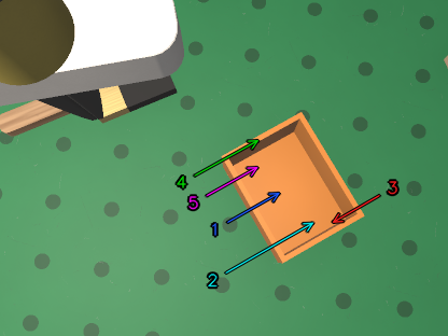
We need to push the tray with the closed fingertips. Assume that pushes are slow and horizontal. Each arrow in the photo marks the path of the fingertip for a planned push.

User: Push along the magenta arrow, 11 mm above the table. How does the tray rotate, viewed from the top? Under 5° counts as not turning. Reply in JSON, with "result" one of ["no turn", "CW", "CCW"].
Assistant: {"result": "CW"}

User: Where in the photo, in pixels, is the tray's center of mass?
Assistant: (288, 190)

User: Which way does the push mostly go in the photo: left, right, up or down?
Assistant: right
